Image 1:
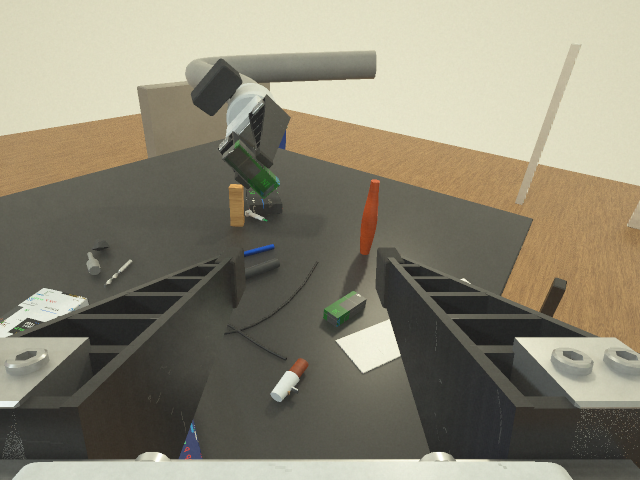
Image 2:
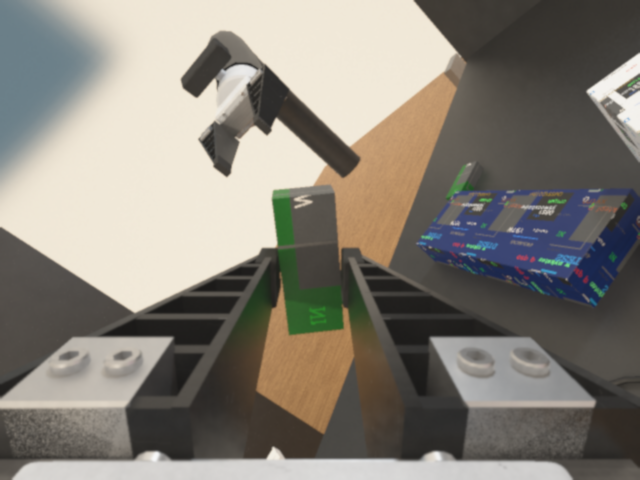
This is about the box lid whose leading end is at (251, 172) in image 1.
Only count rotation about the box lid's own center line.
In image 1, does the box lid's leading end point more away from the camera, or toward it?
Toward
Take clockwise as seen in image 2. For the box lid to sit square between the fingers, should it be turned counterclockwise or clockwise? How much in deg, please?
Clockwise, 5°
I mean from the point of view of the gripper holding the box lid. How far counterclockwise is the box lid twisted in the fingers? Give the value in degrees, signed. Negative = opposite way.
+5
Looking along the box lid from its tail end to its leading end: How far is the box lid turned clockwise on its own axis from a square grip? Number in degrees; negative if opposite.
-5
